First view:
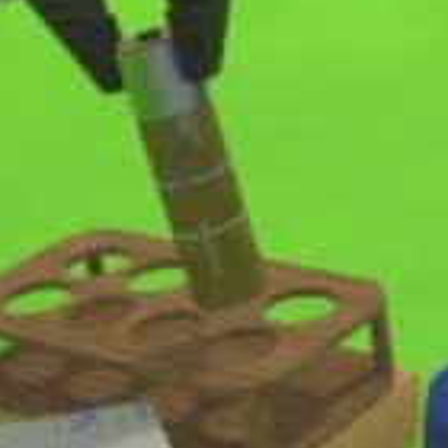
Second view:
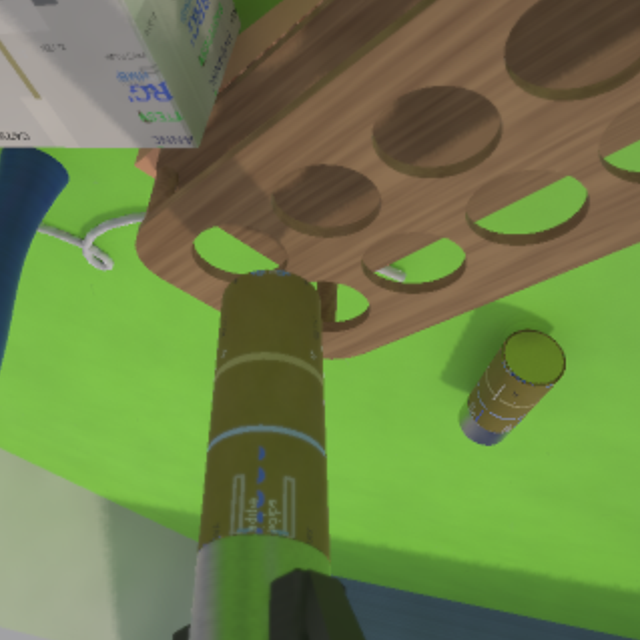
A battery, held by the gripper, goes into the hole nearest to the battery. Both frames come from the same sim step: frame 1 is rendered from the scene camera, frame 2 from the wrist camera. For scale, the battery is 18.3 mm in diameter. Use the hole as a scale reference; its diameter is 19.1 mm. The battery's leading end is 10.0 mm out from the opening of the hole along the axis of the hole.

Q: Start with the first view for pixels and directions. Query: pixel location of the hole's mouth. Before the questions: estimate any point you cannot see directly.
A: (239, 345)
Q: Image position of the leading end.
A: (232, 294)
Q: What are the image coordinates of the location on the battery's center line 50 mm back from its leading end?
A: (170, 98)
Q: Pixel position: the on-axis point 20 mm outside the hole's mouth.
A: (226, 268)
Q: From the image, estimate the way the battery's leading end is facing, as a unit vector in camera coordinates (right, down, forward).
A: [0.29, 0.91, 0.29]
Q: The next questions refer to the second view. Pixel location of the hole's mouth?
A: (239, 256)
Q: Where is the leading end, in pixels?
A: (271, 302)
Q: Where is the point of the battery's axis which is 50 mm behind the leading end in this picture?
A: (262, 578)
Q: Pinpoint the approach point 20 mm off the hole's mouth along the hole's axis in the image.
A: (225, 344)
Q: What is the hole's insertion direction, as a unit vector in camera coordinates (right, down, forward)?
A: [0.15, -0.77, 0.62]
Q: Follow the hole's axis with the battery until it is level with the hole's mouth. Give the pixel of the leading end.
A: (275, 259)
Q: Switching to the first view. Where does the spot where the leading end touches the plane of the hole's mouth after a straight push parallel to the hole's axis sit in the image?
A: (238, 332)
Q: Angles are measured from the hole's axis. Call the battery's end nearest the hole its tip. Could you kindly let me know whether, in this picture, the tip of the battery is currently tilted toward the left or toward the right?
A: The tip is tilted toward the right.
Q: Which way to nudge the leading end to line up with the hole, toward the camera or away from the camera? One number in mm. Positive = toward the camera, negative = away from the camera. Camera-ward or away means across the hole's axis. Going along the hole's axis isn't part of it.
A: 7.1
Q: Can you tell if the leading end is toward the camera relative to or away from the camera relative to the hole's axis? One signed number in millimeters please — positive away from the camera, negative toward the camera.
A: 7.1
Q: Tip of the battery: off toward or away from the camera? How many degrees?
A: Toward, 4°
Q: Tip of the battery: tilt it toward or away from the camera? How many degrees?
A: Away, 4°
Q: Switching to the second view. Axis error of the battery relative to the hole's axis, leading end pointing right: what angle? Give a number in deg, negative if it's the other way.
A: -3
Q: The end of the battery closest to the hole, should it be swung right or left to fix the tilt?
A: It should be swung right.
